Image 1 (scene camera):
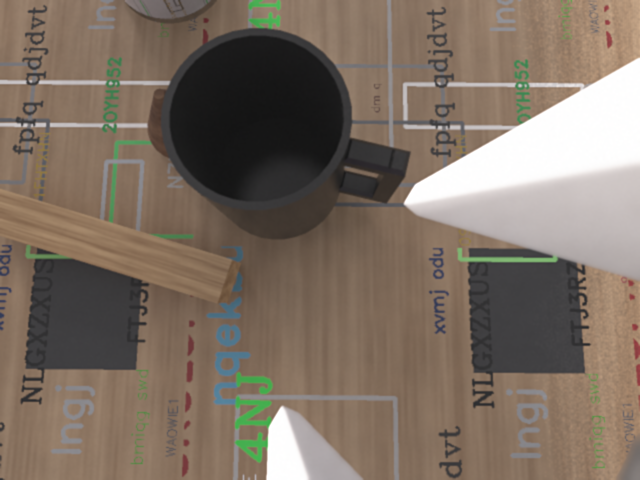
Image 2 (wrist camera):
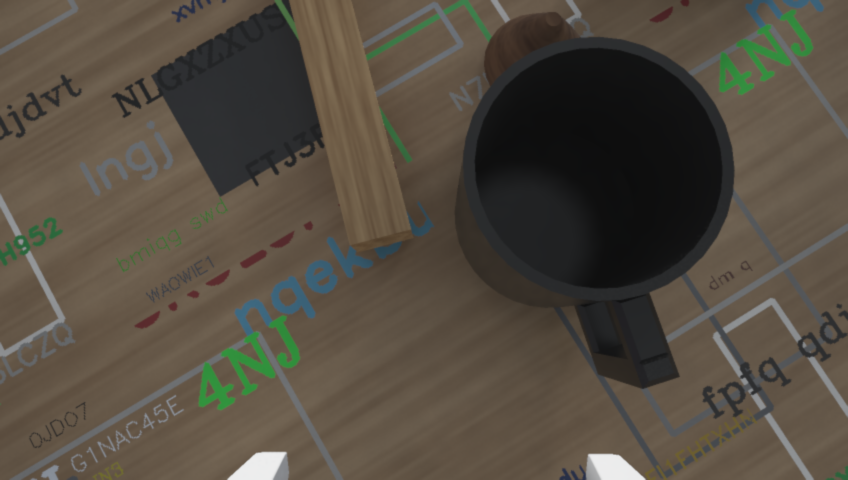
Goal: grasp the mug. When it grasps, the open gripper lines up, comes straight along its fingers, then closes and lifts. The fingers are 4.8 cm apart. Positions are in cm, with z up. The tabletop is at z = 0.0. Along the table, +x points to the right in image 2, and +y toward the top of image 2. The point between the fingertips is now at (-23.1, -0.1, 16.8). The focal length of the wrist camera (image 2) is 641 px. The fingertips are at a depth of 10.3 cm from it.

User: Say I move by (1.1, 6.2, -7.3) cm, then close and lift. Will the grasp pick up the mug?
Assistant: No

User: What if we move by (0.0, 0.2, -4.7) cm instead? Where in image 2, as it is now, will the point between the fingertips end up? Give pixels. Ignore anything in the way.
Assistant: (436, 410)

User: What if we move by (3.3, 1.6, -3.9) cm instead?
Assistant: (586, 353)

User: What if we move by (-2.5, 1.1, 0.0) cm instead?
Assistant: (286, 394)

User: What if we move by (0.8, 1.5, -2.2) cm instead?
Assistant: (475, 359)
